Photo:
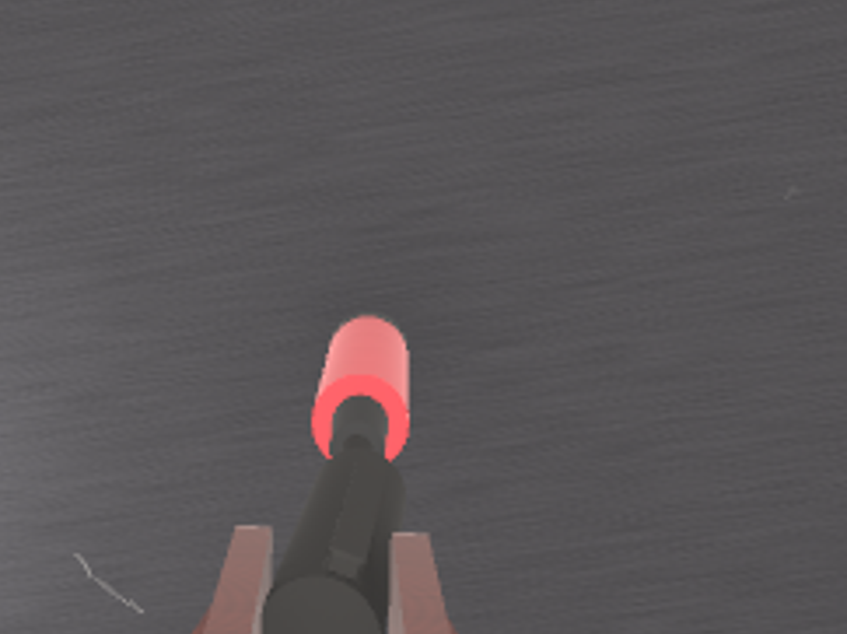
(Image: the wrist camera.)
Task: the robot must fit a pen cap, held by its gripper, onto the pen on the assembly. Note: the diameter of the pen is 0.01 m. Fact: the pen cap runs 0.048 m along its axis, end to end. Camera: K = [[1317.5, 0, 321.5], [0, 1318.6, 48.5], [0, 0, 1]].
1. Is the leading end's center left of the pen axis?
no
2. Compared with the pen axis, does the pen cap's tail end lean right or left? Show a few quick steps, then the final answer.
Leading end at (359, 495)
30 mm back along its center line: (336, 575)
If it were straight, that would be at (351, 582)
The difference has a component of 14.9 px left
At about 9.14 px/mm, that's 14.9 / 9.14 = 1.6 mm
Its tail end leans asin(1.6 / 30) = 3° that way, so its leading end points right
Answer: left
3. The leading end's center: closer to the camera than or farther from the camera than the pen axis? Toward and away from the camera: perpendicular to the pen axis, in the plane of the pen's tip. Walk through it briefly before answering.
Leading end at (359, 495), pen at (354, 470)
Gap along the axis ≈ 25.4 mm
Pushed straight on, it lands at (365, 441)
Its miss has a component of 29.8 px closer to the camera
Scale that way ≈ 6.63 px/mm
Offset = 29.8 / 6.63 = 4.5 mm
Answer: closer
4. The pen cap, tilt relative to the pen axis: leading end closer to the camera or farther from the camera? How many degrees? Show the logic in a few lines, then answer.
If it were straight, the pen cap would be seen about 18° from end-on
It's seen about 17° from end-on
Its tail end leans 18 - 17 = 1° closer to the camera, so its leading end points farther from the camera
Answer: 1° farther
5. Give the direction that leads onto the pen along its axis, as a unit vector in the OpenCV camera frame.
[0.06, 0.02, 1.00]
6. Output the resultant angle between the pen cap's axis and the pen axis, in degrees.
3
